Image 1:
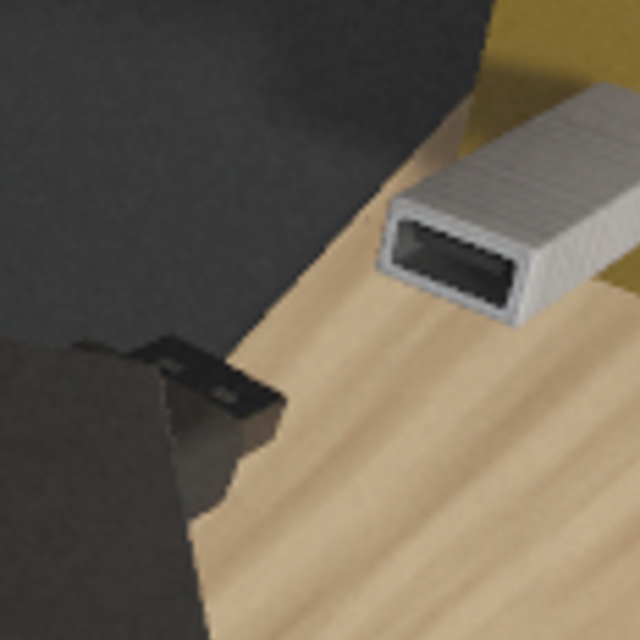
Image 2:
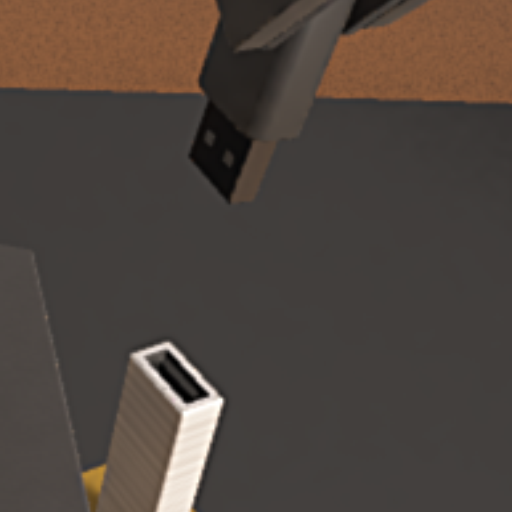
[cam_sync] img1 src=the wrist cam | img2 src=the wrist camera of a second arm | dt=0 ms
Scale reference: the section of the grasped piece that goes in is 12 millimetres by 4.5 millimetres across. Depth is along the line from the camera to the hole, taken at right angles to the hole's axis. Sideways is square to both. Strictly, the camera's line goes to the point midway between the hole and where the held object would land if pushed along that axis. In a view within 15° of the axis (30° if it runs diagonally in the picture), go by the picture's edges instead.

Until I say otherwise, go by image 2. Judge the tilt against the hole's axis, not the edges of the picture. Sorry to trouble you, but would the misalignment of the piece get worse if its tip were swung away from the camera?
No
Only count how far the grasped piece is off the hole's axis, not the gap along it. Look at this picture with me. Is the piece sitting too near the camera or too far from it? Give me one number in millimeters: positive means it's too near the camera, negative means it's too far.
-1.2 mm
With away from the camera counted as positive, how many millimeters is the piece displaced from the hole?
1.2 mm
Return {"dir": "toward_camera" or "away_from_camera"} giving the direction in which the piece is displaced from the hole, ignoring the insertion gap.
{"dir": "away_from_camera"}
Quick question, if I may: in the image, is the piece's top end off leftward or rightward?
It is off 6° rightward.
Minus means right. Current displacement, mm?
1.0 mm
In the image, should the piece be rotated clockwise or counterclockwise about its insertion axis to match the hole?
counterclockwise
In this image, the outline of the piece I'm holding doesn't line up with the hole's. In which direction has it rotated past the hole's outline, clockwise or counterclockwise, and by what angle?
Clockwise, 6°.
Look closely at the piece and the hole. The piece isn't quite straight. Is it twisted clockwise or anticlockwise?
clockwise
